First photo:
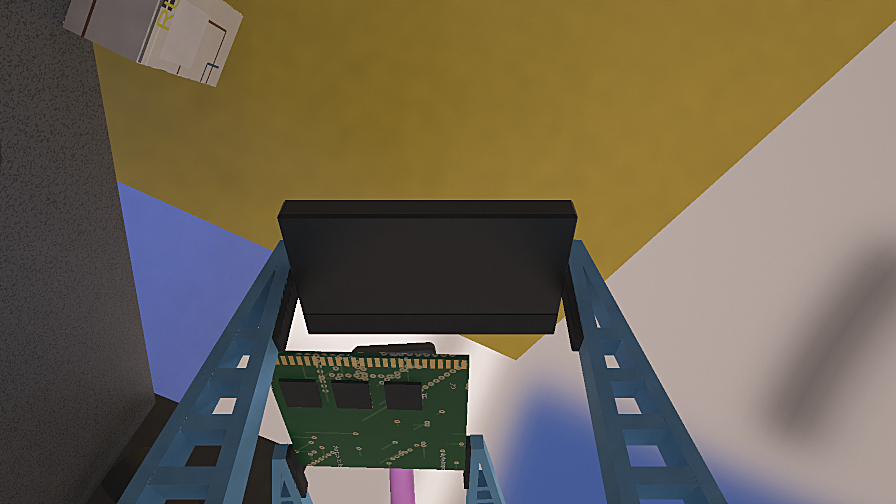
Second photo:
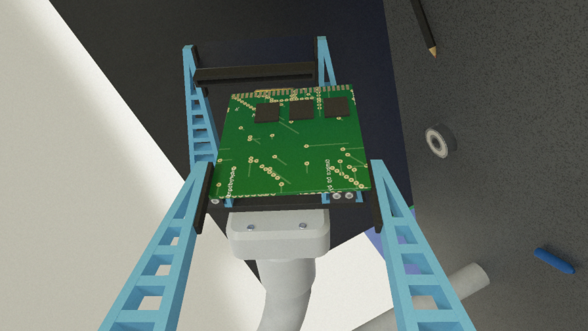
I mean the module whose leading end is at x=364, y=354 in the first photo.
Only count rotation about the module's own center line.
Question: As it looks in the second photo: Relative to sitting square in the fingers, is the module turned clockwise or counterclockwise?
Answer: Counterclockwise
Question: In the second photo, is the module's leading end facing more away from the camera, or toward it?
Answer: Away
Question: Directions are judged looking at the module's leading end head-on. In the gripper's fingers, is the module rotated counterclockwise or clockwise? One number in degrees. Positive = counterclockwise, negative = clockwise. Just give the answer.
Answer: -4.7
